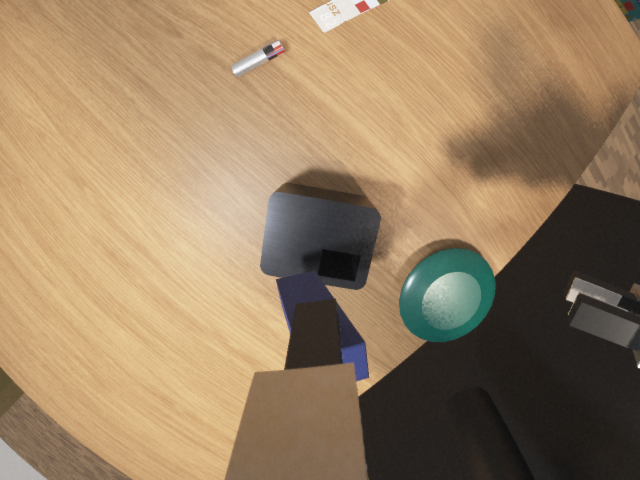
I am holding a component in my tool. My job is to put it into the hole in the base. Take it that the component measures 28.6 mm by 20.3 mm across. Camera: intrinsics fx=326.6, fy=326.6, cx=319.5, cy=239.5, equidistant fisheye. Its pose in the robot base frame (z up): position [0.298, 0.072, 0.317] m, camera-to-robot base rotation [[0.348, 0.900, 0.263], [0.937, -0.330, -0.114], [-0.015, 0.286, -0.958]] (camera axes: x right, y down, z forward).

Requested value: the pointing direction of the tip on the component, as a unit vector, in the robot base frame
[-0.02, -0.25, -0.97]

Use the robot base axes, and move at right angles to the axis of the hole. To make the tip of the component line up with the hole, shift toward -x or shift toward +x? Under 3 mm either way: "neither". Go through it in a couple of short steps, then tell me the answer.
Move to the right ≈ 31.1 mm, along [0.38, 0.92, 0.00]
Move away from the viewer ≈ -5.2 mm, along [0.92, -0.38, 0.00]
x: 31.1 × 0.38 + -5.2 × 0.92 = 7.0 mm
Final answer: +x

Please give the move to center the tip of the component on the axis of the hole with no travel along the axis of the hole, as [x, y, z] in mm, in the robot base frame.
[7.1, 30.7, 0.0]

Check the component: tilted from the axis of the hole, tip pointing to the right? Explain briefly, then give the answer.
Tip at [297, 287]
20 mm back along its center line: [302, 298]
If it were straight, that would be at [295, 300]
The difference has a component of 7.1 px to the right
At about 1.5 px/mm, that's 7.1 / 1.5 = 4.7 mm
Its tail end leans asin(4.7 / 20) = 14° that way, so its tip points to the left
Final answer: no

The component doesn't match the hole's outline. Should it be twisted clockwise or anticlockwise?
clockwise

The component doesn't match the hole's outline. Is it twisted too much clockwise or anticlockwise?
anticlockwise

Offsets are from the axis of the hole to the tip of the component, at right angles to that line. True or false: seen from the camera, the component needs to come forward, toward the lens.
True

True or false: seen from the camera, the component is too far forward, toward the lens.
False

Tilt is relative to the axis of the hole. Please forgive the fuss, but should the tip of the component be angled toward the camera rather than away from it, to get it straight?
Yes

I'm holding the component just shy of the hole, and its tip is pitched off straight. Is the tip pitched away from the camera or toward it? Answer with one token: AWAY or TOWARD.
AWAY

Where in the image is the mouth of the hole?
[339, 266]

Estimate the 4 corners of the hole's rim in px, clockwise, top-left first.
[323, 249], [361, 256], [355, 281], [318, 275]

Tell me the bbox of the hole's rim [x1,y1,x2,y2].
[318, 249, 361, 281]

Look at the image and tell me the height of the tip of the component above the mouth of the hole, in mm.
32.8 mm

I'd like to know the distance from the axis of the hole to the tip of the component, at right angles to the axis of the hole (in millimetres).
31.5 mm
